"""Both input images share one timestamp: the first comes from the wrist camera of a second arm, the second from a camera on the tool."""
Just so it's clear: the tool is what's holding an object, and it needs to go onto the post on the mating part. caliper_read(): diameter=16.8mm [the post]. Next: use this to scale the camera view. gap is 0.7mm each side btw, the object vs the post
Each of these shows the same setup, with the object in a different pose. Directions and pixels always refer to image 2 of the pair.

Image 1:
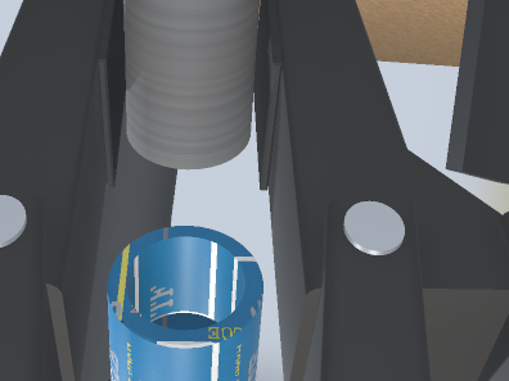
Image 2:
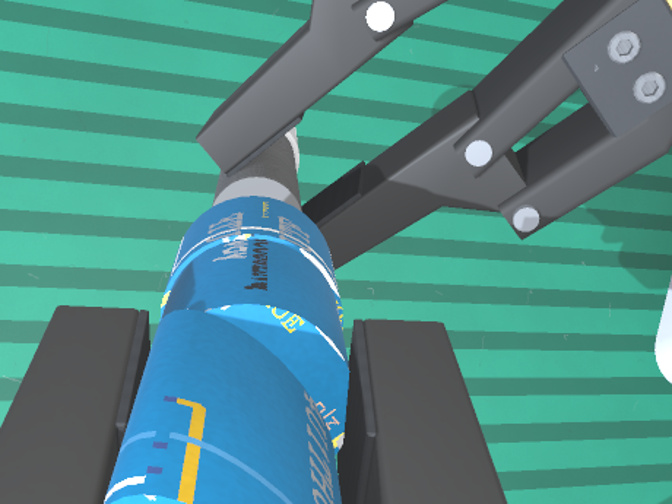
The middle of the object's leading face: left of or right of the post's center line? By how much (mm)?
0.0 mm

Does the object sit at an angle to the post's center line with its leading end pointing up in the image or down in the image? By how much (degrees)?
0 deg

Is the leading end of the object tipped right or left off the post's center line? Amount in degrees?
0 deg

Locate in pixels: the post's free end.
(256, 223)

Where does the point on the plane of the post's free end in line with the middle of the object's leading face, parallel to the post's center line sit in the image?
(256, 223)

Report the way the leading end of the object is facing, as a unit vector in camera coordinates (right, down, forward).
[-0.02, -0.40, 0.92]

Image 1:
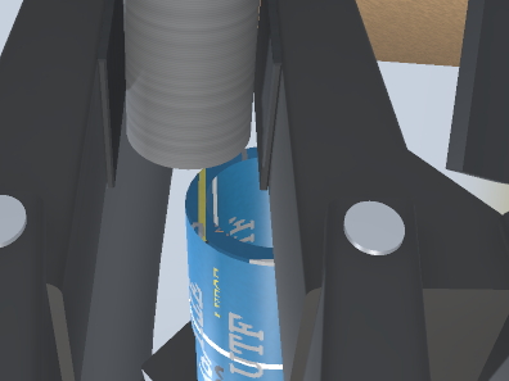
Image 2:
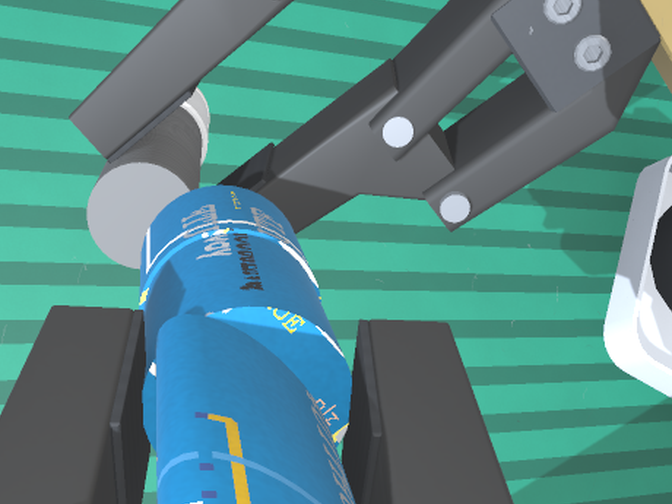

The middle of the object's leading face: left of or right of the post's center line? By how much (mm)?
right, 12.4 mm

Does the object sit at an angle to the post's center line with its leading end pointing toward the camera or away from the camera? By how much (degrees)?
toward, 1 deg

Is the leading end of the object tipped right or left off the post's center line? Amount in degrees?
left, 4 deg

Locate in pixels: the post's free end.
(142, 217)

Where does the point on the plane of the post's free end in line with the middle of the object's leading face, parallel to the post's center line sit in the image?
(220, 248)

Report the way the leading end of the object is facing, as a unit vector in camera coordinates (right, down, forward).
[-0.13, -0.43, 0.89]

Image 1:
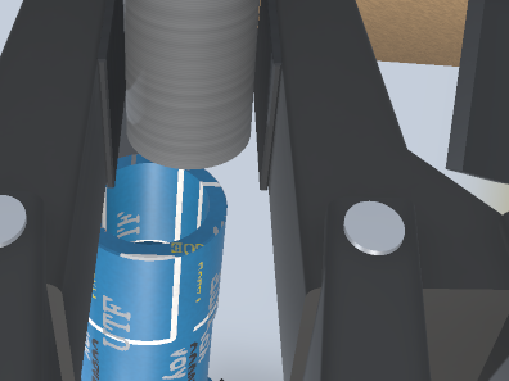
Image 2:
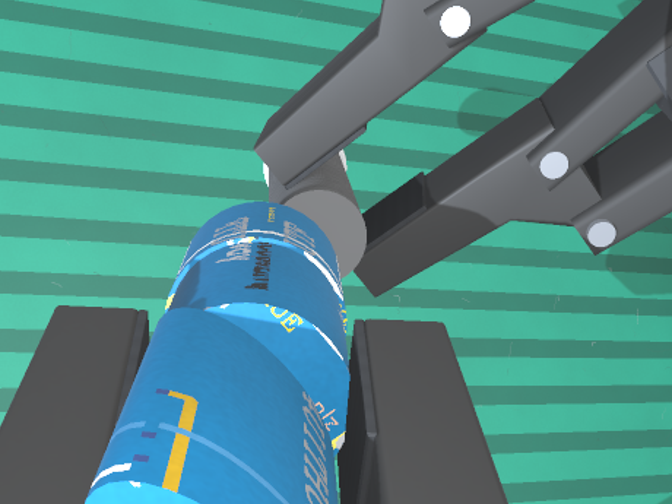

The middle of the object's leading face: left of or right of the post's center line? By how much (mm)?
left, 9.6 mm

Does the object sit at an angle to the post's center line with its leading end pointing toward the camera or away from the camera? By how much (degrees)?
away, 1 deg

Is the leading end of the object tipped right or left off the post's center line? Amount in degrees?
right, 1 deg

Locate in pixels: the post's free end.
(317, 238)

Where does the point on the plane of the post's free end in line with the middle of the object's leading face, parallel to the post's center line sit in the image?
(261, 241)

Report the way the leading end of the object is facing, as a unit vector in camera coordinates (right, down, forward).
[0.01, -0.38, 0.92]

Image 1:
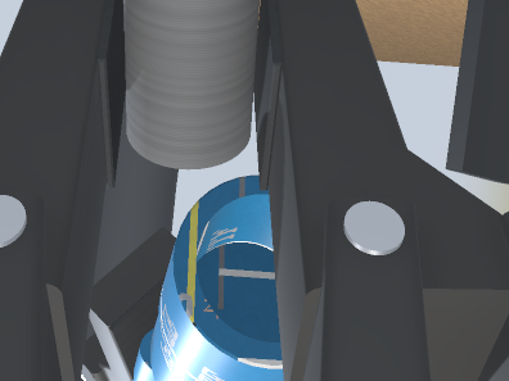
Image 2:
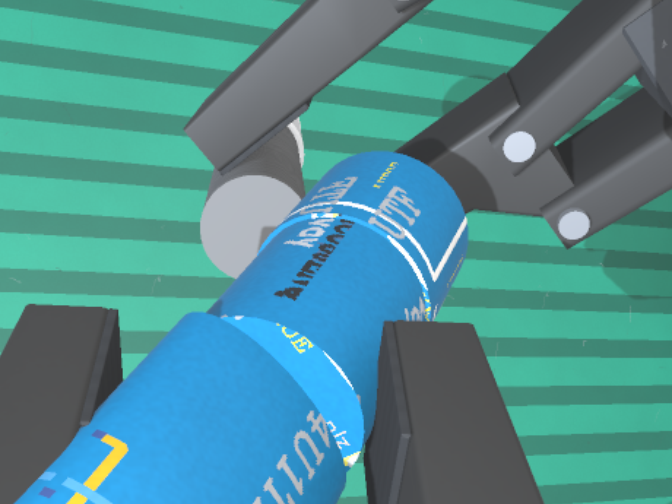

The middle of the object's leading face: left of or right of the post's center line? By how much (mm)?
right, 19.1 mm

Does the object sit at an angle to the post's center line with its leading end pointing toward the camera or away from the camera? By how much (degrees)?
toward, 7 deg

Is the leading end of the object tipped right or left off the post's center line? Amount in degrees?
right, 25 deg

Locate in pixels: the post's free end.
(255, 230)

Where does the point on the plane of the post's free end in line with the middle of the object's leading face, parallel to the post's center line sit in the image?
(380, 215)

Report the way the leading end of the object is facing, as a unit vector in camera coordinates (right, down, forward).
[0.38, -0.54, 0.76]

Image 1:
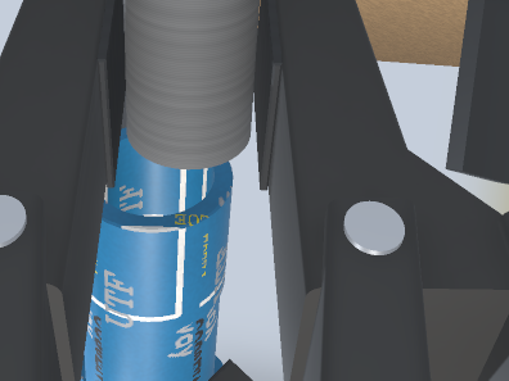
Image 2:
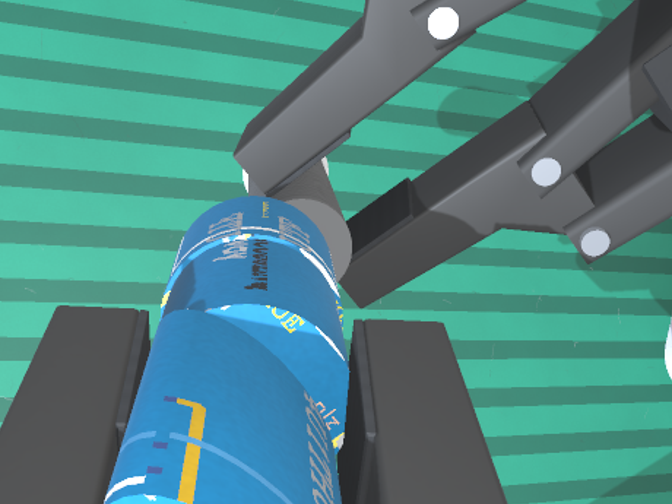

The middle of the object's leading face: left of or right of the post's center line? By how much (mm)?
left, 7.8 mm

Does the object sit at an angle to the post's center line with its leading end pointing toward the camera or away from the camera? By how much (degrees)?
0 deg

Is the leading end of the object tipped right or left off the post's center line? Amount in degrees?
right, 1 deg

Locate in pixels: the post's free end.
(301, 249)

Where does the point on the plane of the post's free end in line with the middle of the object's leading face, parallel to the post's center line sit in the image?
(253, 248)

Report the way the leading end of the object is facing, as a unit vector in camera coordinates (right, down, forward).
[-0.02, -0.40, 0.92]
